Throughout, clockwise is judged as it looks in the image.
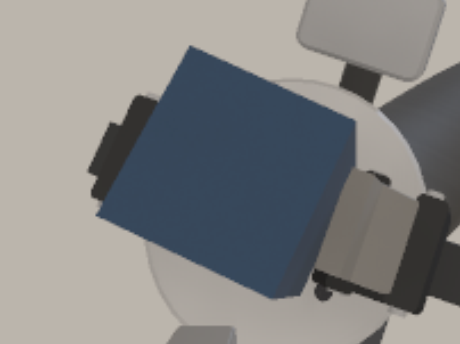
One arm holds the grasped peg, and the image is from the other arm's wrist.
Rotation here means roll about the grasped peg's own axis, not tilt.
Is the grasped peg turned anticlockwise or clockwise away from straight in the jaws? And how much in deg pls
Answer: 5° clockwise
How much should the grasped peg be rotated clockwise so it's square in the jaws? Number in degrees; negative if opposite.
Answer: -5
